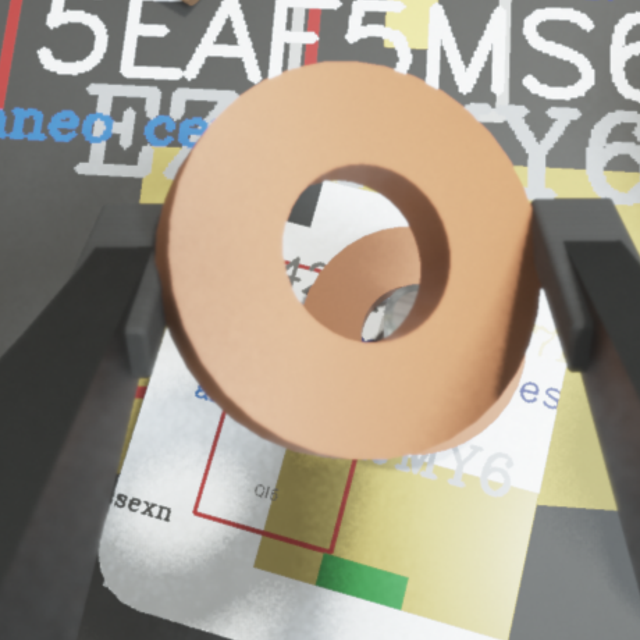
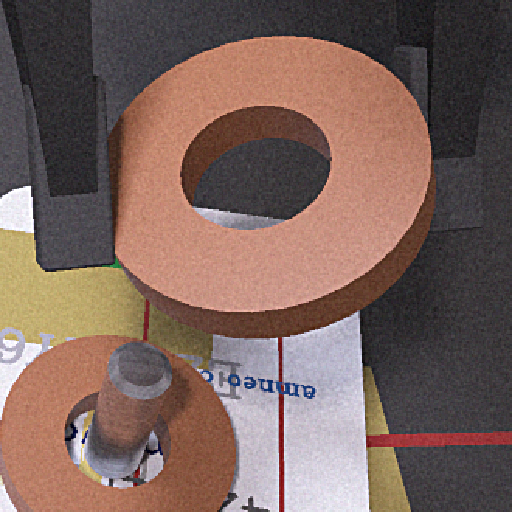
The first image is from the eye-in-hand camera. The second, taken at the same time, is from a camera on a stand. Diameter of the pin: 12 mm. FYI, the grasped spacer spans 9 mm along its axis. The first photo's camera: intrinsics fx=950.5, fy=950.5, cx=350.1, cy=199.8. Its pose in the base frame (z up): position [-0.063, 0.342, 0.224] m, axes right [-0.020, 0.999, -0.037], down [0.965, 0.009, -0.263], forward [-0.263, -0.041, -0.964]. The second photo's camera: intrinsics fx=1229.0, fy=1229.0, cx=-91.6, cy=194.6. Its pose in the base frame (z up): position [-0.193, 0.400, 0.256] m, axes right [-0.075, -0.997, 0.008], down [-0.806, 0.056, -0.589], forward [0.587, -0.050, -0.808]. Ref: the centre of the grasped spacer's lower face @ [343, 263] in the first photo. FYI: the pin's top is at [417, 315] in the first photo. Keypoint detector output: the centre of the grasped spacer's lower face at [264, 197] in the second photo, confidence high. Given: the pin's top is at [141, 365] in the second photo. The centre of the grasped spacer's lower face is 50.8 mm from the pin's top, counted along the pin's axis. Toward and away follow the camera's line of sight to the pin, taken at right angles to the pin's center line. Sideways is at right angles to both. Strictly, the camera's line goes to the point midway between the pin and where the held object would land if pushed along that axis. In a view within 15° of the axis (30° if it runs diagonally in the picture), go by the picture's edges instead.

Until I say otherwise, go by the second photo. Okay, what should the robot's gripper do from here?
Tilt the grasped spacer's tail end 21 deg right and 11 deg away from the camera, pivoting on its bottom. Move the grasped spacer 9.2 mm left and 6.2 mm towards the camera. Then push it straight on.
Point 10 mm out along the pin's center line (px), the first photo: [418, 306]
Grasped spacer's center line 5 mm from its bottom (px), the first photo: [357, 256]
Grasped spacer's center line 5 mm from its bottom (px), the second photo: [258, 179]
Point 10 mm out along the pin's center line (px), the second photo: [150, 339]
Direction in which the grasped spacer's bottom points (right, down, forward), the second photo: [0.40, 0.53, 0.75]
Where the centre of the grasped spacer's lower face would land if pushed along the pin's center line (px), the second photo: [198, 357]
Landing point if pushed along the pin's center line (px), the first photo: [355, 319]
